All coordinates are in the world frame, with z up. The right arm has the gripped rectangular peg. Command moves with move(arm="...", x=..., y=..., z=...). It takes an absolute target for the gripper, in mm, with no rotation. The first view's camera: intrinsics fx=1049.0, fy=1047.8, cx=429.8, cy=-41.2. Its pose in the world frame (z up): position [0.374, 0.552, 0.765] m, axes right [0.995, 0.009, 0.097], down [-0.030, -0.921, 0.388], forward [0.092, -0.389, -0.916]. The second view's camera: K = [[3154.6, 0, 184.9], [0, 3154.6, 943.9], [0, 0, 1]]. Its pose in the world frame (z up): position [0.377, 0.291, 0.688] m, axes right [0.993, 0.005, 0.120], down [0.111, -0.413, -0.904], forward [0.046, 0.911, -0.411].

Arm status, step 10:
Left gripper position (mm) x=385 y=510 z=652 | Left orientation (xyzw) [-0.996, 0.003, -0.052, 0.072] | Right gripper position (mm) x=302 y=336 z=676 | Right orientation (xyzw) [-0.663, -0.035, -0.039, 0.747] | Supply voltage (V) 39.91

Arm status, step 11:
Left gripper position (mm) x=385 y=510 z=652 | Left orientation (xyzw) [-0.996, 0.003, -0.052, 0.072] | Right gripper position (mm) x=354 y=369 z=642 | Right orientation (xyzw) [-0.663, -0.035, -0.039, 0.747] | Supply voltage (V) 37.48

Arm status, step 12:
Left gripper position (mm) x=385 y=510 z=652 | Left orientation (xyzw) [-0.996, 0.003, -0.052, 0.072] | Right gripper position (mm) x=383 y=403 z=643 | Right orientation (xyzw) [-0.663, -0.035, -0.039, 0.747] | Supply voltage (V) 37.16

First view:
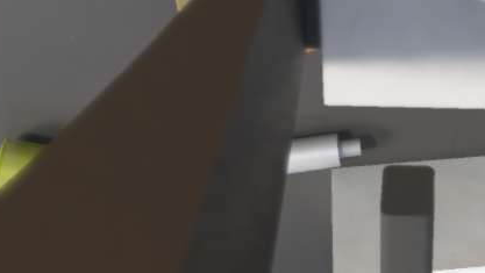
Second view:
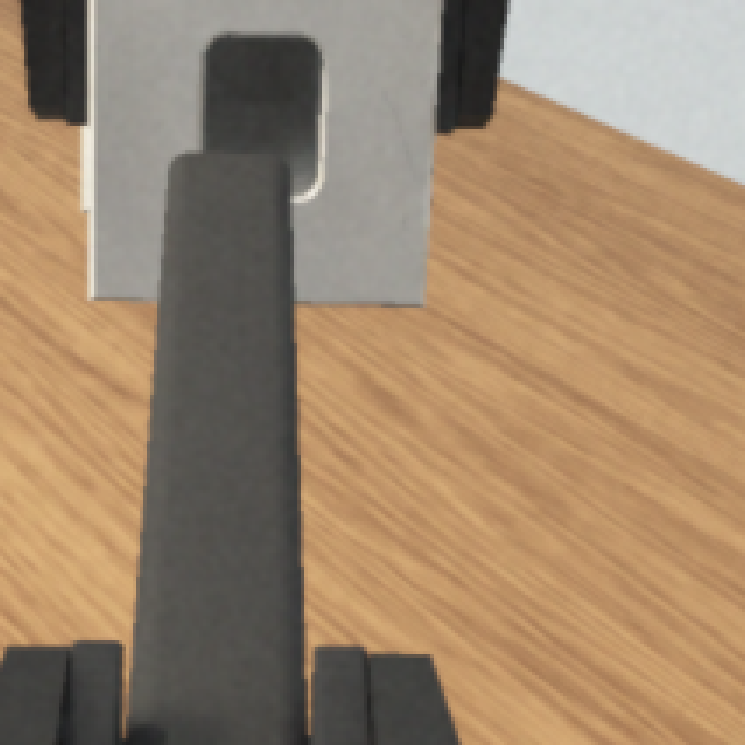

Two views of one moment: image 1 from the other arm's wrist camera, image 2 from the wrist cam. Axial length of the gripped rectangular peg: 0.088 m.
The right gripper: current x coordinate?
383
